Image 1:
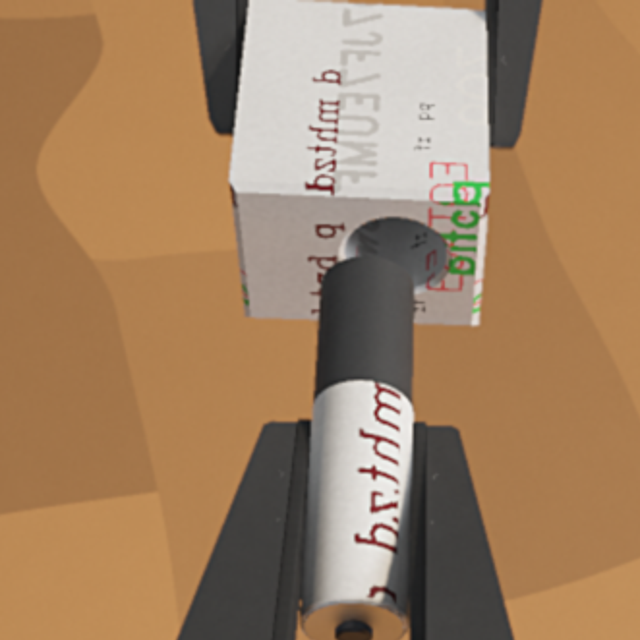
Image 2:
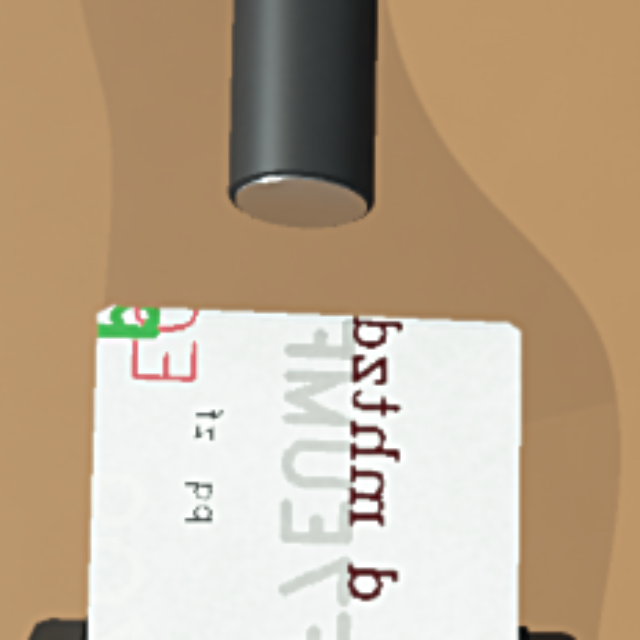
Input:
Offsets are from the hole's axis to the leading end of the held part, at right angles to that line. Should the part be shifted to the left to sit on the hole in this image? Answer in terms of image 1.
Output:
No

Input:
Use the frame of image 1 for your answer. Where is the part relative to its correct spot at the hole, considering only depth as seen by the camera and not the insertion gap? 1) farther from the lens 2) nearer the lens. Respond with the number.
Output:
2

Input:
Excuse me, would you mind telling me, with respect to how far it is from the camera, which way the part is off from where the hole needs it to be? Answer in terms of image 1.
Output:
Too near the camera
